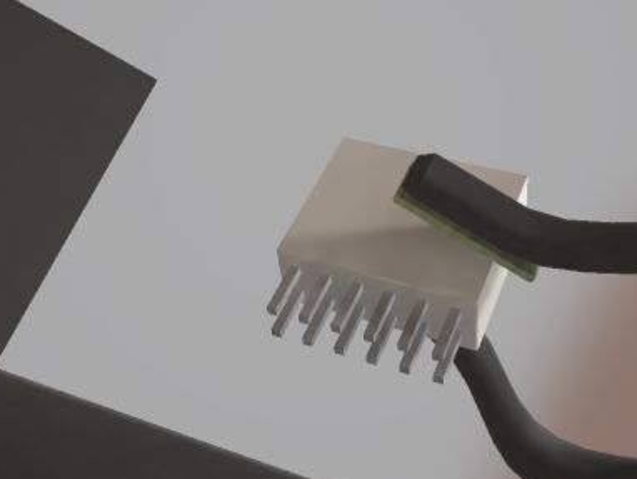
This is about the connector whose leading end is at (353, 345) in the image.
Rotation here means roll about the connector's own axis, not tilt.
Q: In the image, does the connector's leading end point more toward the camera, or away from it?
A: Toward
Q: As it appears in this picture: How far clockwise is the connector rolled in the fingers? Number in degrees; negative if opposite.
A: -27
